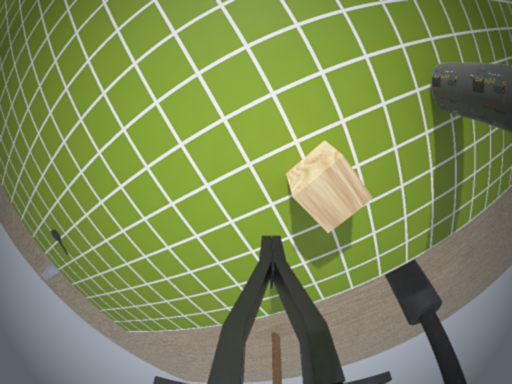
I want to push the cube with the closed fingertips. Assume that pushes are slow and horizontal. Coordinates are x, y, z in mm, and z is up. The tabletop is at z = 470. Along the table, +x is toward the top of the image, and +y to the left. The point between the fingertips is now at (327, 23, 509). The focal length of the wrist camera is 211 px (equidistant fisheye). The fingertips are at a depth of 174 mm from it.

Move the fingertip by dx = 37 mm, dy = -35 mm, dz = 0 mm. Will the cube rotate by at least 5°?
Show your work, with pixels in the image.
The push goes from (270, 245) to (317, 207).
In the image, it goes mostly right.
The center of mass is at (327, 184). Projected to the push's height, it's at (333, 193).
The push's line passes through the center of mass.
Pushing right, through the center of mass, slides it with almost no turn.
Answer: No.

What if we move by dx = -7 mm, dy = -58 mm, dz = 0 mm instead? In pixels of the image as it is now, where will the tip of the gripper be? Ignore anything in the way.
(334, 250)

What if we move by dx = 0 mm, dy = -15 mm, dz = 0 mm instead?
(287, 245)

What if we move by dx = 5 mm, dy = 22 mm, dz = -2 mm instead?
(244, 238)
